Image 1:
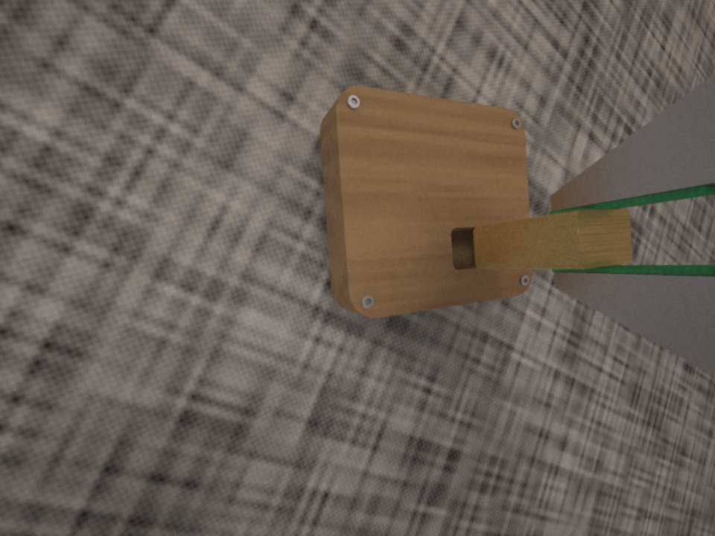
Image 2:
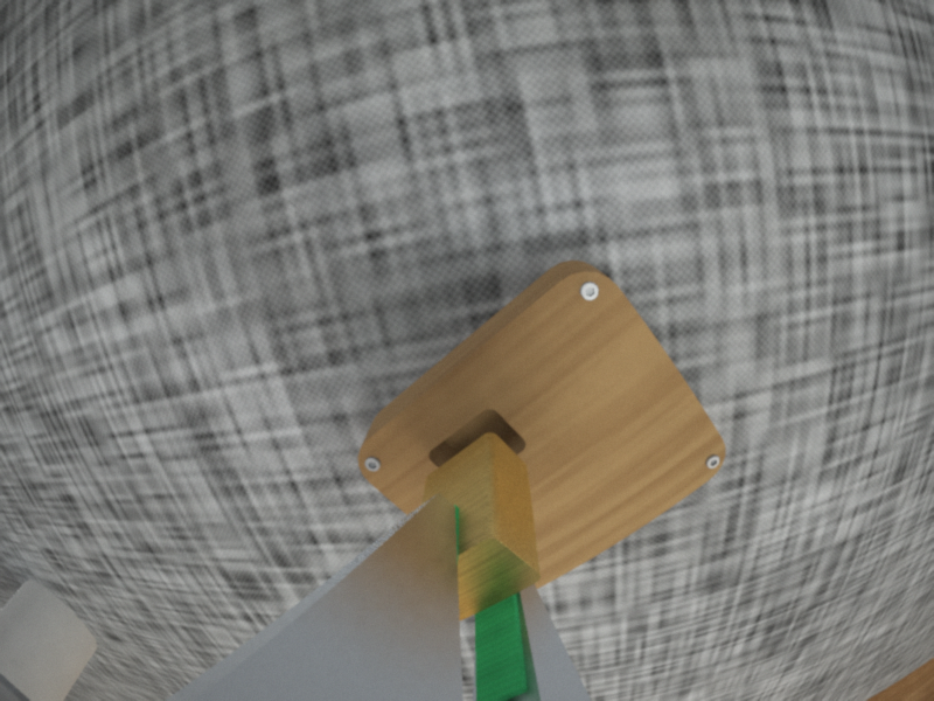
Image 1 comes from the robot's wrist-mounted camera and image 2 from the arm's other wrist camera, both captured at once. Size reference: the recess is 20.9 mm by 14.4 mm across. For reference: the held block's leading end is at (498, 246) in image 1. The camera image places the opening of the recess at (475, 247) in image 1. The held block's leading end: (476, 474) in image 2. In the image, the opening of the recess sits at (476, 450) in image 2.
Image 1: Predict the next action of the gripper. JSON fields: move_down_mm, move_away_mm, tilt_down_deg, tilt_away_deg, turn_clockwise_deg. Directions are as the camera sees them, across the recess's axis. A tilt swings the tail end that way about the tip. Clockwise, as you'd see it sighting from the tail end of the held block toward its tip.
{"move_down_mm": -0.1, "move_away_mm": 0.2, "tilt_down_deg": 0, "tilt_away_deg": 0, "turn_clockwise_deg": 0}
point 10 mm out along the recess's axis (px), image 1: (498, 245)
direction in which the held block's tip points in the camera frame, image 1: [-0.40, 0.00, 0.92]
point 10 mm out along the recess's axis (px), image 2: (475, 475)
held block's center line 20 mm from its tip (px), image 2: (473, 536)
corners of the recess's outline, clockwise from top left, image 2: (424, 455), (490, 405), (529, 445), (464, 491)
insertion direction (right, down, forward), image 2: [0.04, -0.34, 0.94]
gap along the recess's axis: 10 mm
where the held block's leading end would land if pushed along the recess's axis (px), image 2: (477, 450)
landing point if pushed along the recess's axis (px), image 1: (475, 247)
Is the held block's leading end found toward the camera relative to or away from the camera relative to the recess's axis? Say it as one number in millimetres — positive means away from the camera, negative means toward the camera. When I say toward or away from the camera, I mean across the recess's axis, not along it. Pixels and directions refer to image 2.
0
